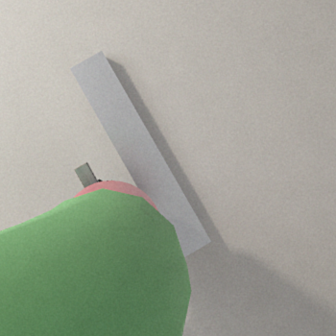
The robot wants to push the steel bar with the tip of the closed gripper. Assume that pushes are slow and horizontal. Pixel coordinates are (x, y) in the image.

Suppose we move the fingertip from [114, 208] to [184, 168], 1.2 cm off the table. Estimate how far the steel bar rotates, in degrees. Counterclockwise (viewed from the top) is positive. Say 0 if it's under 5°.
29

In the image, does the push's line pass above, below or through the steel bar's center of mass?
Below it

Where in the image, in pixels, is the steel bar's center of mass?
[139, 153]
